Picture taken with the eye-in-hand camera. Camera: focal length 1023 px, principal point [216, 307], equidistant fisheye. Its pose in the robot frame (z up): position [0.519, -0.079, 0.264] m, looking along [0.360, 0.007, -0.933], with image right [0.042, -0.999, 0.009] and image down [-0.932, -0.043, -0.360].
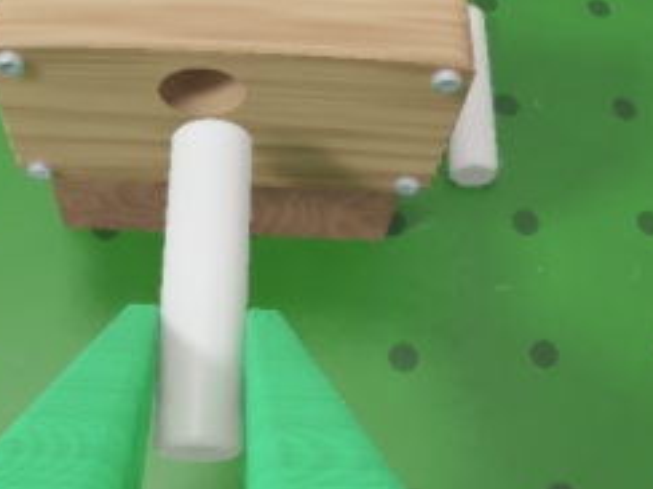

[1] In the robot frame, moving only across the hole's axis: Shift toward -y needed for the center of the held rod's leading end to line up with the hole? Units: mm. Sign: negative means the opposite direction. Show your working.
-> Move to the right ≈ -2.5 mm, along [0.00, -1.00, -0.03]
Move further from the camera ≈ -1.0 mm, along [0.00, 0.03, -1.00]
y: -2.5 × -1.0 + -1.0 × 0.03 = 2.5 mm
Answer: -2.5

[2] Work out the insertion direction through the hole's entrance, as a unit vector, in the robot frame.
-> [1.00, 0.00, 0.00]

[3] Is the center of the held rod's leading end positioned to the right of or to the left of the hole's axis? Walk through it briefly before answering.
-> Tip at [212, 137], hole at [201, 92]
Gap along the axis ≈ 9.0 mm
Pushed straight in, it lands at [214, 96]
Its miss has a component of 13.3 px to the right
Scale that way ≈ 5.35 px/mm
Offset = 13.3 / 5.35 = 2.5 mm
Answer: right

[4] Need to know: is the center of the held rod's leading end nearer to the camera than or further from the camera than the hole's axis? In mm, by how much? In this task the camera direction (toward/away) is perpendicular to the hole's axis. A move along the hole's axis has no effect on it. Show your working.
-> Tip at [212, 137], hole at [201, 92]
Gap along the axis ≈ 9.0 mm
Pushed straight in, it lands at [214, 96]
Its miss has a component of 2.8 px further from the camera
Scale that way ≈ 2.89 px/mm
Offset = 2.8 / 2.89 = 1.0 mm
Answer: further, 1.0 mm

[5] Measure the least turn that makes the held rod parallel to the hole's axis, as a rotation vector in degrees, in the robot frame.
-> [0, 0, 0]

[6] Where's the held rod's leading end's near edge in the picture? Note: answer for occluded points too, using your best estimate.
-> [213, 119]

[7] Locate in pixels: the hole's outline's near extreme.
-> [202, 67]

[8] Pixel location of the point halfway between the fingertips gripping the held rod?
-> [203, 327]

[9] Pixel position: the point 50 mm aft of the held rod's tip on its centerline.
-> [199, 400]

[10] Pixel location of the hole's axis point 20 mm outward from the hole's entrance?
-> [196, 186]

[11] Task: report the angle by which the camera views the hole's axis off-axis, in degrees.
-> 57°

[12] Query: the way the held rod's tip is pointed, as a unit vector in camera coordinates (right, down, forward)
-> [0.04, -0.93, 0.36]

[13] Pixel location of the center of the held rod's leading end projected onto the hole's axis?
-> [199, 133]
